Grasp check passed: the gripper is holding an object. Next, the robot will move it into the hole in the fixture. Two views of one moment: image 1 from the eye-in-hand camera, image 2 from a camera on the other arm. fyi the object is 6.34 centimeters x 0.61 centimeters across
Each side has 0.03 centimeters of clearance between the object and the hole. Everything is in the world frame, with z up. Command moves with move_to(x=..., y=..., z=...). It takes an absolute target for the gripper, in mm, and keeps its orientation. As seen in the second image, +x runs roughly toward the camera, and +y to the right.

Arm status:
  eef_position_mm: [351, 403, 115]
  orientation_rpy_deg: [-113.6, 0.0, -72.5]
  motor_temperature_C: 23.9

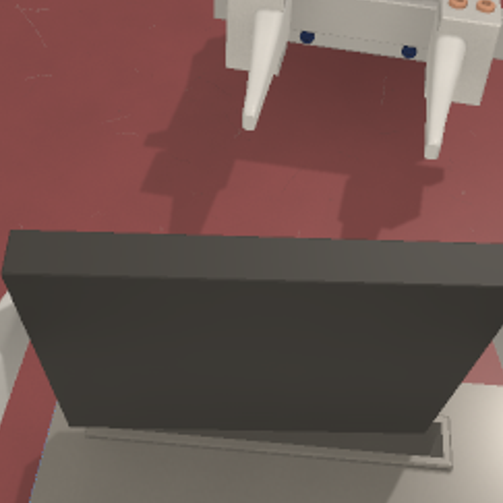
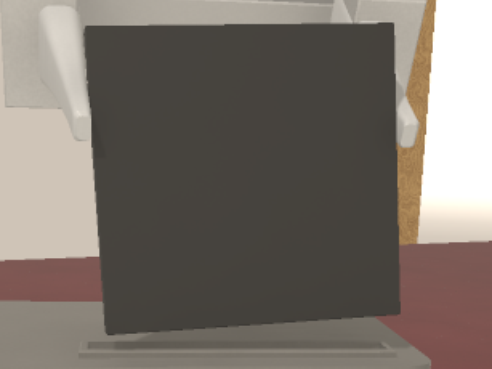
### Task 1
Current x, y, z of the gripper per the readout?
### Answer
[351, 403, 115]
